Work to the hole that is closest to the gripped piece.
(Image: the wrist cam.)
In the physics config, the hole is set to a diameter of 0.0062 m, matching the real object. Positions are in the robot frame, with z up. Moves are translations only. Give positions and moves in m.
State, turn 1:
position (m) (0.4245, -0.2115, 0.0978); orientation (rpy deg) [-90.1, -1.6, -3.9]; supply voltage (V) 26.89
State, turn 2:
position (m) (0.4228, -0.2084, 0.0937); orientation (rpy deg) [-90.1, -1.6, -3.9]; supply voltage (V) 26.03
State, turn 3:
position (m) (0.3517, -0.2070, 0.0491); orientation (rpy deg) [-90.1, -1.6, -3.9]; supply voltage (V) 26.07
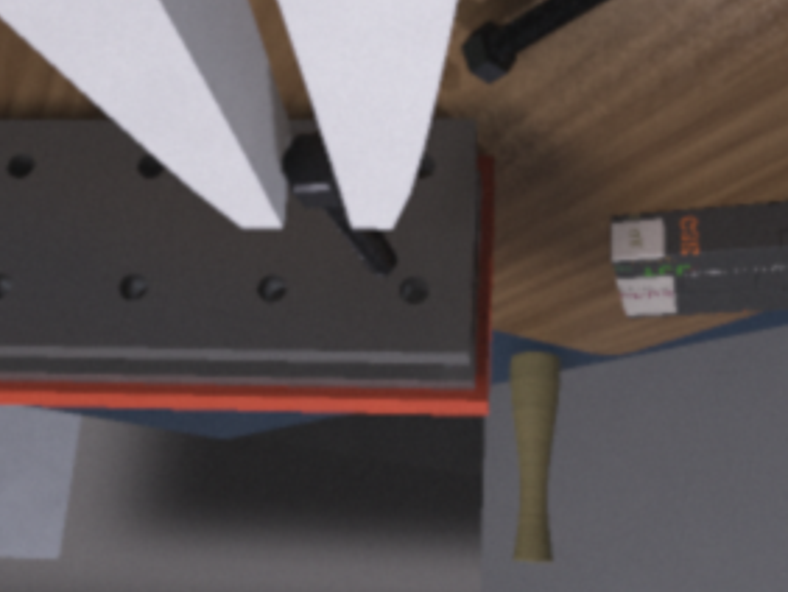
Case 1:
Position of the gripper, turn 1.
(0.4245, -0.2115, 0.0978)

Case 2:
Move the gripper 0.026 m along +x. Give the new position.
(0.3777, -0.2070, 0.0491)

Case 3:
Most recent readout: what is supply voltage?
26.07 V
